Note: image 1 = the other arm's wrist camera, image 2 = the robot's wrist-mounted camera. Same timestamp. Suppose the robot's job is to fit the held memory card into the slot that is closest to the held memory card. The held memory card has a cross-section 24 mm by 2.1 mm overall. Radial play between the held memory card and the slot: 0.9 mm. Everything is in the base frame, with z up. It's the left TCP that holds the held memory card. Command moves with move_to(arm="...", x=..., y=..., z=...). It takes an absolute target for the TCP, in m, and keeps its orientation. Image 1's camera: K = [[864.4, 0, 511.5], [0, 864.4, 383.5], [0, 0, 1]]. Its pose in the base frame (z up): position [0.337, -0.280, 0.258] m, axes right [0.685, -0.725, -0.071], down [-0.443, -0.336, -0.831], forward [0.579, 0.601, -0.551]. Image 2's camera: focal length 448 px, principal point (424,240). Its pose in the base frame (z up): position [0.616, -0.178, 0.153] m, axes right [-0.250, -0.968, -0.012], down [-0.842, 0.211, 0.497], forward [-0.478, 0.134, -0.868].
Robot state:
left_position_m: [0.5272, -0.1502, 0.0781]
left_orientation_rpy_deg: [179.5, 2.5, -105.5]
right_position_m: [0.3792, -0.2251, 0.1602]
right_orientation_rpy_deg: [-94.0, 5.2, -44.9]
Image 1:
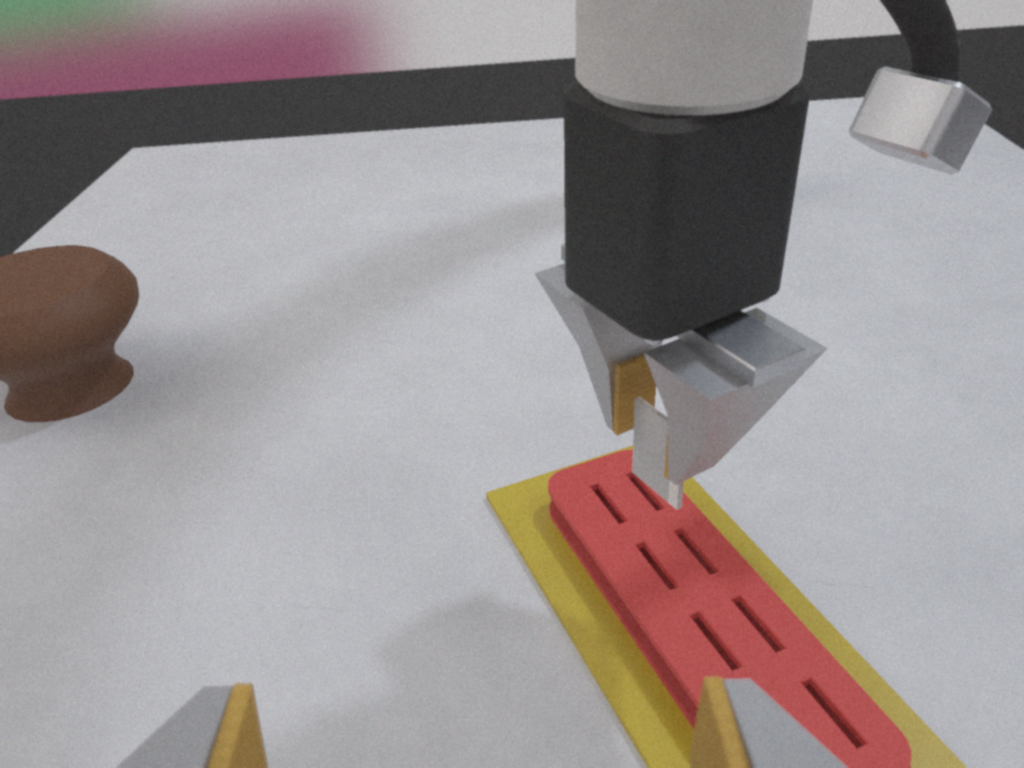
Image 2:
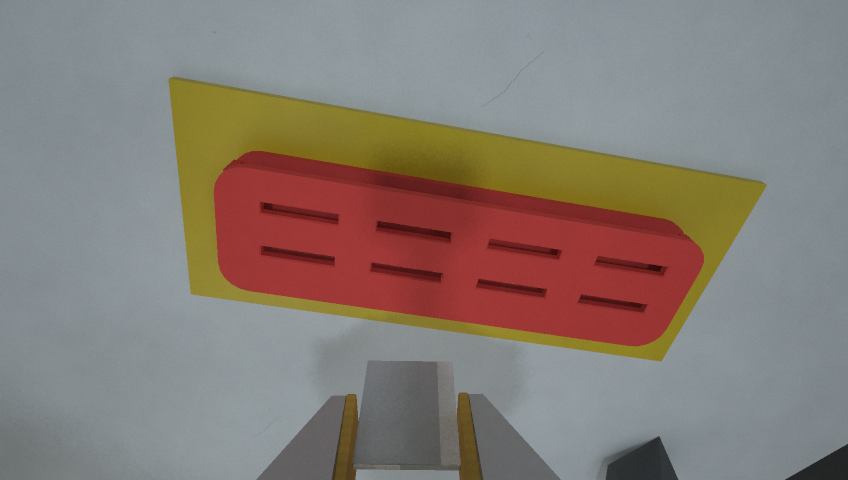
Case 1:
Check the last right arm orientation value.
[-94.0, 5.2, -44.9]
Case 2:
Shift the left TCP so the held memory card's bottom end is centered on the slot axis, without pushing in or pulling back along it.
move_to(arm="left", x=0.5314, y=-0.1484, z=0.0781)
